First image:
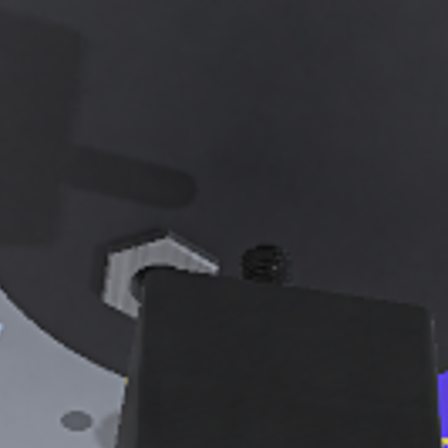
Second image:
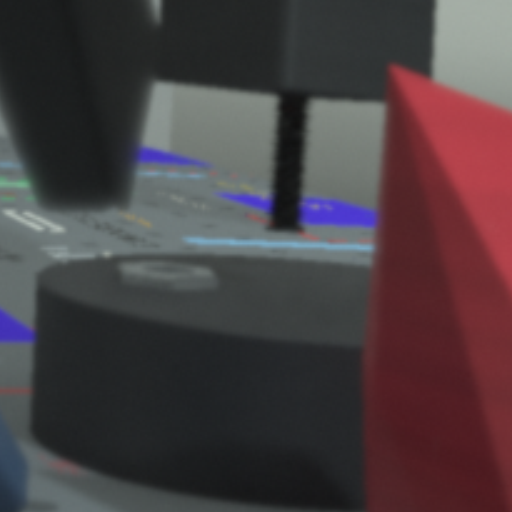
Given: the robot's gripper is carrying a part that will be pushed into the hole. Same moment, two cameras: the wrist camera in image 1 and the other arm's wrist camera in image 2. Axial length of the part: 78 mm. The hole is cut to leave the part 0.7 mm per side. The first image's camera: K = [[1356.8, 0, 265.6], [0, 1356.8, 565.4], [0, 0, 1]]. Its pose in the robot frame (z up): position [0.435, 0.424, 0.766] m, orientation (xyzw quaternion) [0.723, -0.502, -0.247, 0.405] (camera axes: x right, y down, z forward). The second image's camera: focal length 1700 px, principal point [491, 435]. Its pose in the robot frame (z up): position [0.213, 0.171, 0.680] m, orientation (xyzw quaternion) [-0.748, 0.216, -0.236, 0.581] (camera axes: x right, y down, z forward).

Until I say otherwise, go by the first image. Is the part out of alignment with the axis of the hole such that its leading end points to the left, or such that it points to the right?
Right

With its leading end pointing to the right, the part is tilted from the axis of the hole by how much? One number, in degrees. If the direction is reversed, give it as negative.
+3

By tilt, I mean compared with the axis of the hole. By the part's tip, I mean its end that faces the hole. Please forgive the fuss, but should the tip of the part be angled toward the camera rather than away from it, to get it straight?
Yes

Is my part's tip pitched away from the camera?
Yes.

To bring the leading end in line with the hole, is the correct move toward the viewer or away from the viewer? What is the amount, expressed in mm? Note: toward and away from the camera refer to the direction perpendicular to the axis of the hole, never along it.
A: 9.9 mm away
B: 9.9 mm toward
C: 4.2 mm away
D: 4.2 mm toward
A

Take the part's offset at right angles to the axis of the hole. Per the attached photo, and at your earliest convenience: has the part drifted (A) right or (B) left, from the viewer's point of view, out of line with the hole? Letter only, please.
A

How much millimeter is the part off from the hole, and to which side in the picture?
12.4 mm to the right
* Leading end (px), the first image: [265, 262]
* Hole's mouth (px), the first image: [159, 286]
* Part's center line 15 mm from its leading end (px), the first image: [265, 359]
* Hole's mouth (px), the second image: [167, 269]
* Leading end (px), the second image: [284, 231]
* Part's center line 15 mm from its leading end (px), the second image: [291, 124]
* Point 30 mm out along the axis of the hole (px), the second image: [181, 51]
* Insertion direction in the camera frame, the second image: [-0.10, 0.97, 0.21]
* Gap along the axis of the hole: 6.7 mm
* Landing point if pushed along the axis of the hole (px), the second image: [281, 279]
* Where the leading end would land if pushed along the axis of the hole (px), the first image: [262, 220]

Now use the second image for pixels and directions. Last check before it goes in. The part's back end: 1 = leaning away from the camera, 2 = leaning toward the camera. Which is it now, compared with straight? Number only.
1

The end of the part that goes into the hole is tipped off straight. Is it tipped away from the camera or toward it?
toward
